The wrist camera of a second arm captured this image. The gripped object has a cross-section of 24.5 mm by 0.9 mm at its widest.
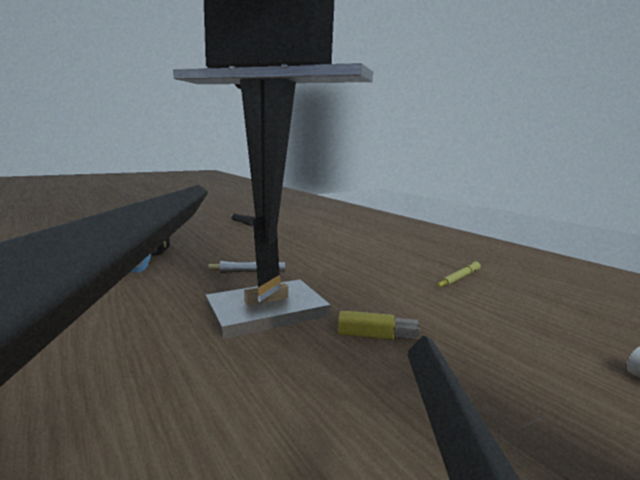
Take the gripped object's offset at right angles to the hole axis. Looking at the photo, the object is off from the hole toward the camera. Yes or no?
Yes
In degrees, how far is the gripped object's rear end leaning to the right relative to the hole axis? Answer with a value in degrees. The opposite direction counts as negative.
-3
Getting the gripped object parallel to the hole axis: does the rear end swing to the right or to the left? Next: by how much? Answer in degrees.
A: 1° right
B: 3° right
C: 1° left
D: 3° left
B
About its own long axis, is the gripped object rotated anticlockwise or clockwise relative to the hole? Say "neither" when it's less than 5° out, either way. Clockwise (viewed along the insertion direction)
anticlockwise
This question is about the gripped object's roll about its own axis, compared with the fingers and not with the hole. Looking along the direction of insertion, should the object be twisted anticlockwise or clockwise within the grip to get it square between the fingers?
anticlockwise
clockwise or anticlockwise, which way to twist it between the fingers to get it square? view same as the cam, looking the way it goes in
anticlockwise
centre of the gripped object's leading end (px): (270, 294)
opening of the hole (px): (266, 288)
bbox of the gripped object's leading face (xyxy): [258, 287, 280, 301]
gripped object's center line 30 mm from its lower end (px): (267, 252)
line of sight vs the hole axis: 67°
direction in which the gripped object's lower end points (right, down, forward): [0.02, 0.96, 0.29]
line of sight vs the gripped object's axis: 66°
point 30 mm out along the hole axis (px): (265, 248)
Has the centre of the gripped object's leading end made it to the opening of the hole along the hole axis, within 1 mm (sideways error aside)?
yes
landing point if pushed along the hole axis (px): (270, 295)
